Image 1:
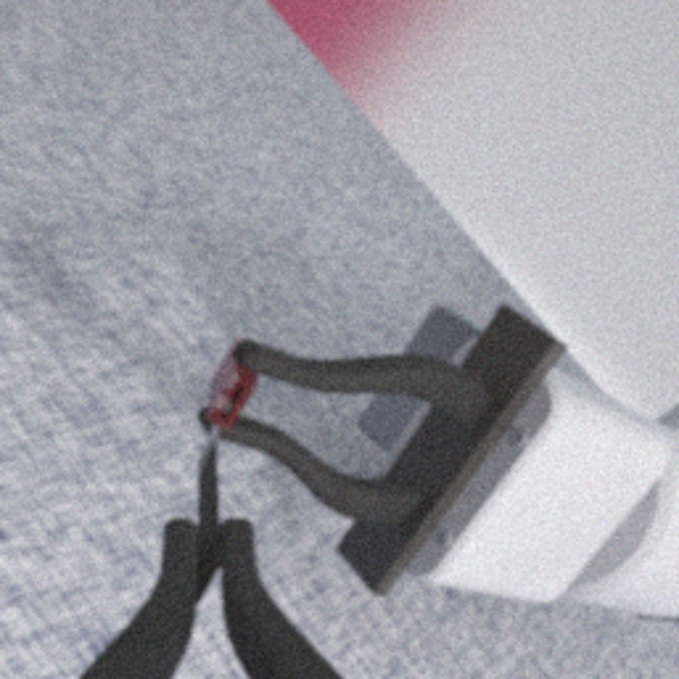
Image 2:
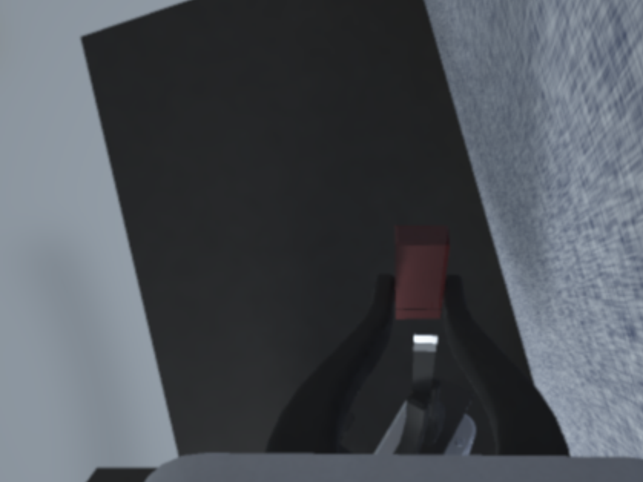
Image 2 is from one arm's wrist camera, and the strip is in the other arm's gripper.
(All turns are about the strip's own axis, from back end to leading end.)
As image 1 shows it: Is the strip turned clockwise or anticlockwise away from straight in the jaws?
Clockwise
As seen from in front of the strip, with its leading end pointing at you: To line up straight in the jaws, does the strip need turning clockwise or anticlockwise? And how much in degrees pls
26.6° clockwise
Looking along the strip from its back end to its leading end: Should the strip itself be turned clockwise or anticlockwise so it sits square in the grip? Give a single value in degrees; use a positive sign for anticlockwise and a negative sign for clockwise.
26.6
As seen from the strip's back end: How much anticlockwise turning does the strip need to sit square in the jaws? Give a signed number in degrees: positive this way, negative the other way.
26.6
